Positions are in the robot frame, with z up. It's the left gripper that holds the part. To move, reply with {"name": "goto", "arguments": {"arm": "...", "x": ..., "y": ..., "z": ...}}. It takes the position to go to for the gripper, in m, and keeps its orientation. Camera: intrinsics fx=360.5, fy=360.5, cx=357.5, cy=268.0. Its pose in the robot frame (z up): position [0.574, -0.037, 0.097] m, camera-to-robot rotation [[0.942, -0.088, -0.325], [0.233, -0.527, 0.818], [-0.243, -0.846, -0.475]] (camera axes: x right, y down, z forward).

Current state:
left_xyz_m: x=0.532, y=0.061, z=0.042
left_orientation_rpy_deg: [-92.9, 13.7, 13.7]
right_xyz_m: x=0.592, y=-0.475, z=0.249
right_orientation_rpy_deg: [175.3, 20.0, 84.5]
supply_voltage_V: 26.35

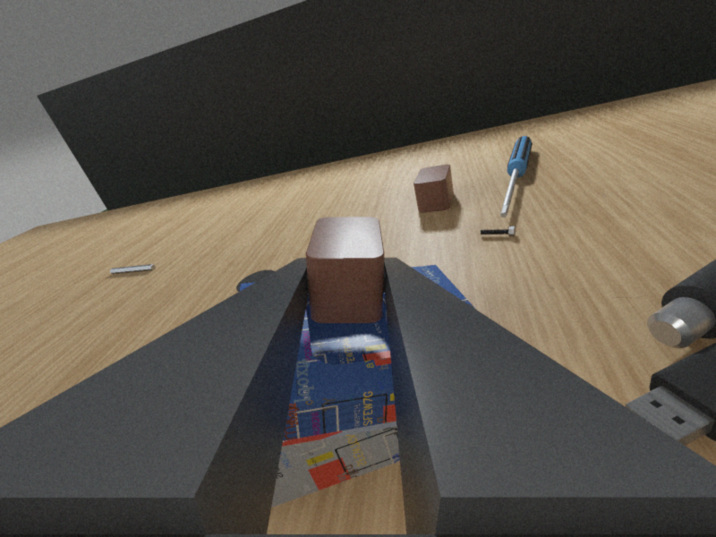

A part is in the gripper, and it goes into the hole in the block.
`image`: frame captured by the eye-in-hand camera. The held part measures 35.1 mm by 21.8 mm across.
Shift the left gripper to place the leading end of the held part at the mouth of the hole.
{"name": "goto", "arguments": {"arm": "left", "x": 0.534, "y": 0.054, "z": 0.037}}
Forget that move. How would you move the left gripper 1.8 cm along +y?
{"name": "goto", "arguments": {"arm": "left", "x": 0.532, "y": 0.079, "z": 0.042}}
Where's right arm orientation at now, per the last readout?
[175.3, 20.0, 84.5]
